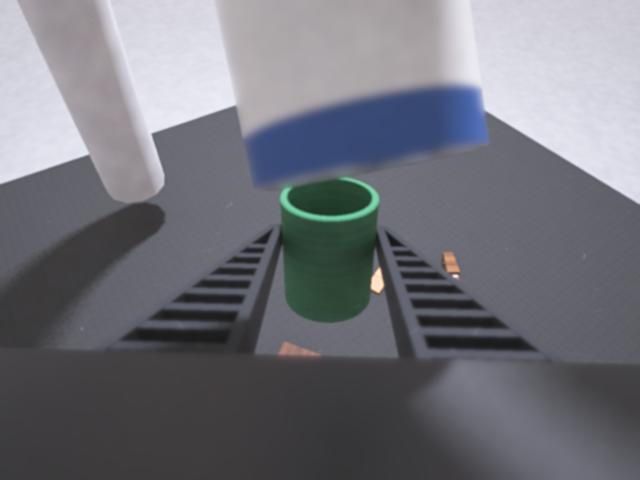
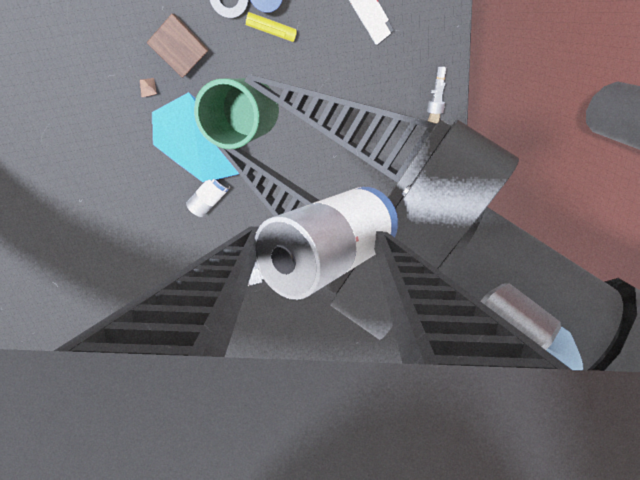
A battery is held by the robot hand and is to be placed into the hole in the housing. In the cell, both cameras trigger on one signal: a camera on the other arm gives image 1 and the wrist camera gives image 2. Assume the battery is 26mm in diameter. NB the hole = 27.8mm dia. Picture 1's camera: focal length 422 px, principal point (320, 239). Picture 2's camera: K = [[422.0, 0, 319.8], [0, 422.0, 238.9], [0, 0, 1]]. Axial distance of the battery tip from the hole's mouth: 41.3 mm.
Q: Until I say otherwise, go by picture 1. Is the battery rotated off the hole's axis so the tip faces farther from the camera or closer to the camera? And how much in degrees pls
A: Closer, 24°
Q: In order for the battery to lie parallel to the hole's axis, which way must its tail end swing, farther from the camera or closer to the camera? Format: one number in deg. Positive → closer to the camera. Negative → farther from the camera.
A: +24
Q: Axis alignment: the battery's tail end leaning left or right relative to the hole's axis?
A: Left
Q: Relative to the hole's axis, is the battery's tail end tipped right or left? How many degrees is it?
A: Left, 13°
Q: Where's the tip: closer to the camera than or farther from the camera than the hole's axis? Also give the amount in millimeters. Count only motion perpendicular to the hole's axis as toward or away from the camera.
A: Closer, 78 mm
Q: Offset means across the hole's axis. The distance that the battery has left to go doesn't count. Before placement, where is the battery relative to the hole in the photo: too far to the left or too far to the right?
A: It's too far to the right.
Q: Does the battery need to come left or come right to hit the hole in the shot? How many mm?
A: Left, 6 mm
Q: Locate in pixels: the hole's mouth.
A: (329, 195)
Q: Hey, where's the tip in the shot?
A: (367, 171)
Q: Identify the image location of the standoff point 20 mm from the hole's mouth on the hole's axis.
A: (330, 135)
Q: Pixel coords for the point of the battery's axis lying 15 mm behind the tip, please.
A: (343, 35)
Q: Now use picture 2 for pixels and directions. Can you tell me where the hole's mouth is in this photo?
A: (225, 114)
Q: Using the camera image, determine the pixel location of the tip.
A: (367, 219)
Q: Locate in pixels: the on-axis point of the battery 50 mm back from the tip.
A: (284, 259)
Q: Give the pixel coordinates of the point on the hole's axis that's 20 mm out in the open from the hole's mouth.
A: (209, 119)
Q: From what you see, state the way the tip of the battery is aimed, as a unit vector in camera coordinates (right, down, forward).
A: [0.58, -0.27, 0.76]
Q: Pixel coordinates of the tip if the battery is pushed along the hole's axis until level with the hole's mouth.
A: (371, 192)
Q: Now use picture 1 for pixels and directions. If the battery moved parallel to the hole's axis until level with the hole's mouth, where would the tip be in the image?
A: (351, 403)
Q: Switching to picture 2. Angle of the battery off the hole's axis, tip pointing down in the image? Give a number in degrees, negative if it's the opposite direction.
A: +1
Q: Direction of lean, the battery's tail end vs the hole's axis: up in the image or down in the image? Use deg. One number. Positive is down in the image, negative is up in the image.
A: -1
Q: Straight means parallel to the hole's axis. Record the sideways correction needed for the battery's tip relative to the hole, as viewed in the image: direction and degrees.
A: Left, 27°
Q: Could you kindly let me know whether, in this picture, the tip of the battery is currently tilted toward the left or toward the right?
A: The tip is tilted toward the right.
